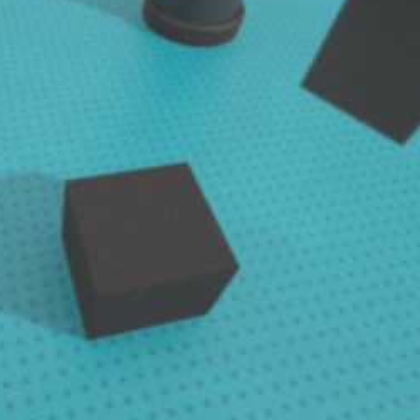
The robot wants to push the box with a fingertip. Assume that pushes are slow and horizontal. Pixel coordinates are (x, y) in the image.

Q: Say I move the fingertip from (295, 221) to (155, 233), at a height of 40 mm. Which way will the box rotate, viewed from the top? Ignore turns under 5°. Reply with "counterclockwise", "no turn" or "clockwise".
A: no turn
